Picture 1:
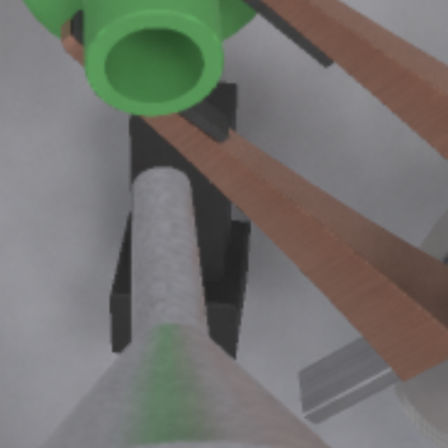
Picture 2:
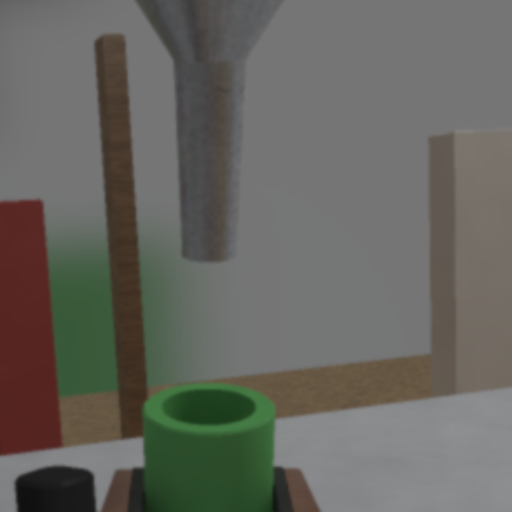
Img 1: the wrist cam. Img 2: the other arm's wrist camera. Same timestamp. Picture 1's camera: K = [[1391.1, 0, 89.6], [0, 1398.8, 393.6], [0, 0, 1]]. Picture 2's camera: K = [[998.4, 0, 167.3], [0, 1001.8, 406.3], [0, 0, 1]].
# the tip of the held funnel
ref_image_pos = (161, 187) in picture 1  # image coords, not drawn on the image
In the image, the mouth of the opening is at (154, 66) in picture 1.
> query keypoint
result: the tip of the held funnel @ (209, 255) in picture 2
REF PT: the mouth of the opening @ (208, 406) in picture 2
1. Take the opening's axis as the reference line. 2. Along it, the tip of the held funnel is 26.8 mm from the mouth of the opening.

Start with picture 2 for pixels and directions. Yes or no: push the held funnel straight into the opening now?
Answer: Yes. It's lined up and straight, so slide it straight in.
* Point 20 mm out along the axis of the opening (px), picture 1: (159, 155)
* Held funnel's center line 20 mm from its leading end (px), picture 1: (167, 289)
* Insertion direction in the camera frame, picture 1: [-0.01, -0.83, 0.56]
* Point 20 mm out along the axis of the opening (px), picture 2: (209, 295)
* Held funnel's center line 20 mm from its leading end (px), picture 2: (209, 130)
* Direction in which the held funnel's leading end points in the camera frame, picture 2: [0.01, 0.92, 0.38]
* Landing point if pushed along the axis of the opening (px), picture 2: (208, 406)
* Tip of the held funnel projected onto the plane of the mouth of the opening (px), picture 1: (154, 66)
